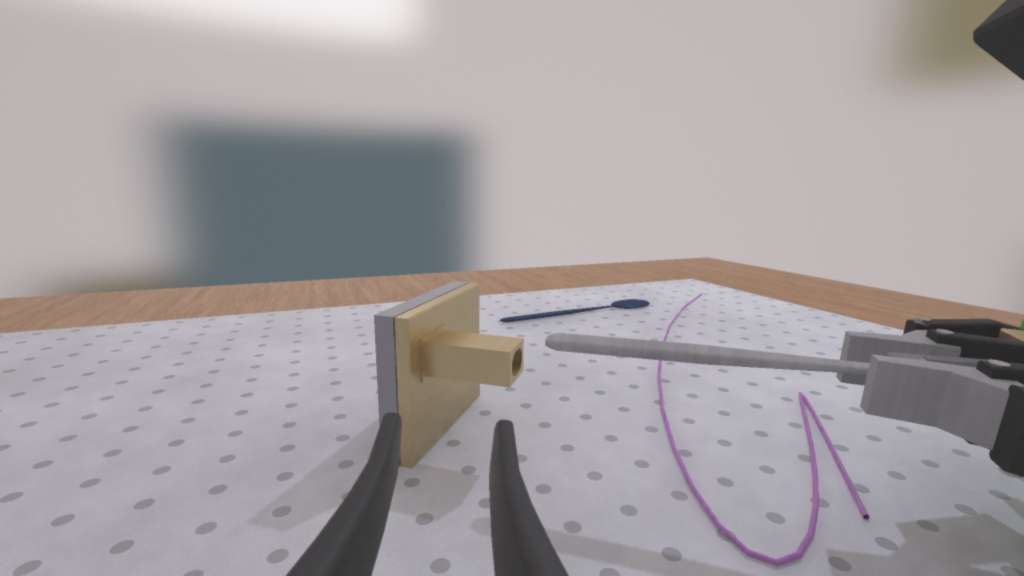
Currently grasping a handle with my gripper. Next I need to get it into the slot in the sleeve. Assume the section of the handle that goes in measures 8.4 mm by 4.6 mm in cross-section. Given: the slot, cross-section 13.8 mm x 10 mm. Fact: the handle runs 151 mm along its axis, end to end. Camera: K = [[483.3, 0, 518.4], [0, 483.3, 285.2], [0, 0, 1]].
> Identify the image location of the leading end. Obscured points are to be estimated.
(546, 340)

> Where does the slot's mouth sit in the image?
(517, 362)

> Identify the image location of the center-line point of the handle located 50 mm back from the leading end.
(685, 352)

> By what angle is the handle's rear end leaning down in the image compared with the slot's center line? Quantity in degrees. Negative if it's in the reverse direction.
-1

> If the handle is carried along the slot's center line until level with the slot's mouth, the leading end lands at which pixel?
(514, 337)

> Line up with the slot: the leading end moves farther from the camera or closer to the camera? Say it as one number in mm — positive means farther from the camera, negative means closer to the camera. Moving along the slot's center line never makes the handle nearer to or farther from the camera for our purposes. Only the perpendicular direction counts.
6.9

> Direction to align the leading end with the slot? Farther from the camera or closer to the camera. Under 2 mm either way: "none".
farther

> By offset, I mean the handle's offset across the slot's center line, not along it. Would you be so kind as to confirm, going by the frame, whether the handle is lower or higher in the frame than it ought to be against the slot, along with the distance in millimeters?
Higher, 9.4 mm

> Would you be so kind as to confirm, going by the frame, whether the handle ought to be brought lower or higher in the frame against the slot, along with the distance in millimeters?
Lower, 9.4 mm

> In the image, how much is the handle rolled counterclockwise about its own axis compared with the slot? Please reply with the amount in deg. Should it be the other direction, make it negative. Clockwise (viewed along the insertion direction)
16

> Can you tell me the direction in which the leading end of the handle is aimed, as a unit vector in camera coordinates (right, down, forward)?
[-0.96, -0.05, 0.27]

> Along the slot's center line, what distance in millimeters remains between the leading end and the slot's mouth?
12.6 mm

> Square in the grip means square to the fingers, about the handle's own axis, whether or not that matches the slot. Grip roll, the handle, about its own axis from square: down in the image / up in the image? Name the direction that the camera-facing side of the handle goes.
down
